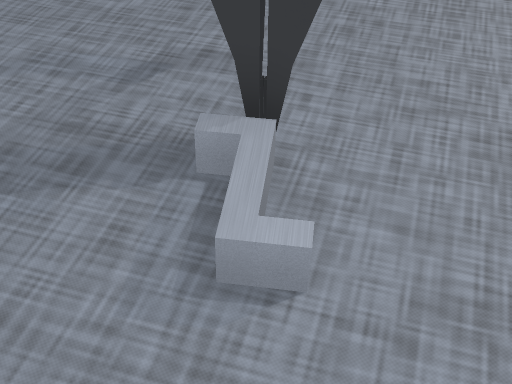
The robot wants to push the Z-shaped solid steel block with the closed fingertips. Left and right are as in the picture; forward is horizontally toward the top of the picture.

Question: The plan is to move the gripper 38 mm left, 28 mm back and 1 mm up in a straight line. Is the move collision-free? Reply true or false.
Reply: false
